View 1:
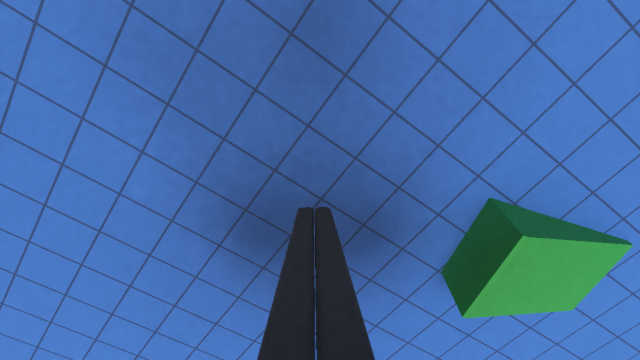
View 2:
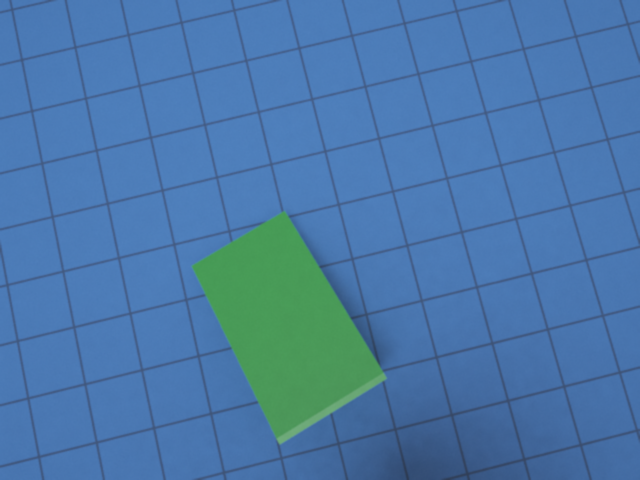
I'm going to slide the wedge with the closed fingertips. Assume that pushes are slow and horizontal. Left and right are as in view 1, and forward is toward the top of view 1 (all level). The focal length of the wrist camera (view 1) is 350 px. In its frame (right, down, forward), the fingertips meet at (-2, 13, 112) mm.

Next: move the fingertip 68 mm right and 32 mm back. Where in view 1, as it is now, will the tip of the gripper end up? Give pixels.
(500, 290)

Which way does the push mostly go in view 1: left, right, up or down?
right

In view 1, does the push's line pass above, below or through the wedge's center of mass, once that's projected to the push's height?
Below it

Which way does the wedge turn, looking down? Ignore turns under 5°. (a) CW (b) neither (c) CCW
c

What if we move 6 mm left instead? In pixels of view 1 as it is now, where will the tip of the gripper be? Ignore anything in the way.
(295, 220)

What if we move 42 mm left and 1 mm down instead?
(185, 219)

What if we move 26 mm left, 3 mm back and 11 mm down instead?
(241, 210)
